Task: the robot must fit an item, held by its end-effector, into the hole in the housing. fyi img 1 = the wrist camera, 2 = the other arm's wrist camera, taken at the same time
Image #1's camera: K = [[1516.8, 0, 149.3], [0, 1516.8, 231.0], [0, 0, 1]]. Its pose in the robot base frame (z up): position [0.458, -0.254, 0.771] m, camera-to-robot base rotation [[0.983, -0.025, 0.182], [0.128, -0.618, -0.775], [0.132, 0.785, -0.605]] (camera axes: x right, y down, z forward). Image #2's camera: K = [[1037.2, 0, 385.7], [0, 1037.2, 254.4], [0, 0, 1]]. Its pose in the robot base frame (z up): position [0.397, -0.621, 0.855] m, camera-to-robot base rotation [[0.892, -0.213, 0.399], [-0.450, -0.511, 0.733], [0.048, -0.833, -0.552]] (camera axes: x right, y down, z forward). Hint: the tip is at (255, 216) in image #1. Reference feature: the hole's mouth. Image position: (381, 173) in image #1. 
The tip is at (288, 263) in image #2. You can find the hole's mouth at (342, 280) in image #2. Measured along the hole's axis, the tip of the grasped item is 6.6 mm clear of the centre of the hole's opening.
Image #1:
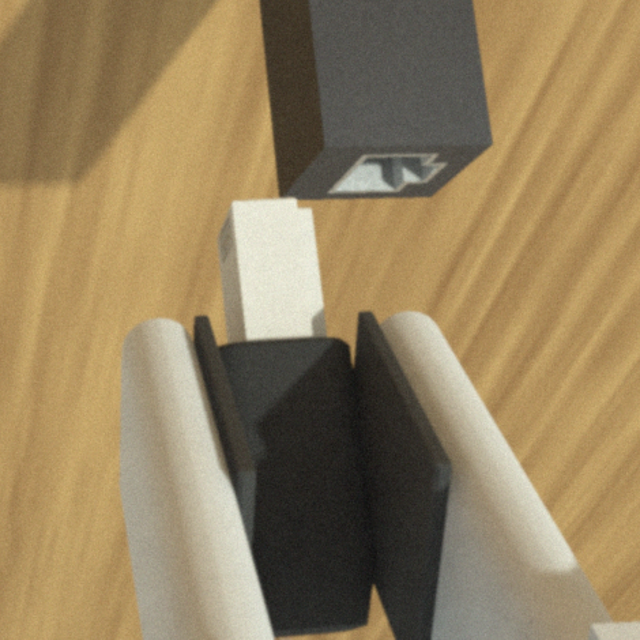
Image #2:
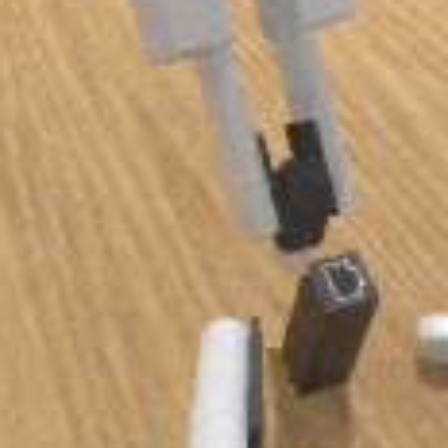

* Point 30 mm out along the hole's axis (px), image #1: (413, 440)
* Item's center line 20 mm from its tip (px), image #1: (275, 404)
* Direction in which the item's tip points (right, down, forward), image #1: [-0.08, -0.95, 0.31]
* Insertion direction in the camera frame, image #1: [-0.07, -0.96, 0.26]
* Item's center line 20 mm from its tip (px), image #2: (296, 221)
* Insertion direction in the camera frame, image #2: [-0.22, 0.58, 0.79]
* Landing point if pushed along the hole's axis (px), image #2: (285, 275)
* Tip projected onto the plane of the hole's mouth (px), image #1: (249, 156)
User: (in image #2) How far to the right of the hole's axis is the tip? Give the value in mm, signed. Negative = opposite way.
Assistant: -18
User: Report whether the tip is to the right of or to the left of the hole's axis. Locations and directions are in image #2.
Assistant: Left
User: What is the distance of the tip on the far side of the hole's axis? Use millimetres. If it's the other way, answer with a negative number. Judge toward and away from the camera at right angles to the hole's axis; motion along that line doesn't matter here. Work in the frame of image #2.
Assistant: -4
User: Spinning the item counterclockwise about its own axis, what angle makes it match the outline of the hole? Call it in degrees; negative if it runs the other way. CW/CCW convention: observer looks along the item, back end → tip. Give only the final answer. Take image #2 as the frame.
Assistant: -4
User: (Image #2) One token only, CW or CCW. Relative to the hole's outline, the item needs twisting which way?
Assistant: CW
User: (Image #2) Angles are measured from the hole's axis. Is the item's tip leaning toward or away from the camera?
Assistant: It's leaning toward the camera.
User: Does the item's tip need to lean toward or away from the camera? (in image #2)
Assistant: It needs to lean away from the camera.
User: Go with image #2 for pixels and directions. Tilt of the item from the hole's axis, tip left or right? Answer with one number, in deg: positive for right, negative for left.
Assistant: +2
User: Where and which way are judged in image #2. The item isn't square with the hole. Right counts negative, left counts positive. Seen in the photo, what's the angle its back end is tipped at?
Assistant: 2°
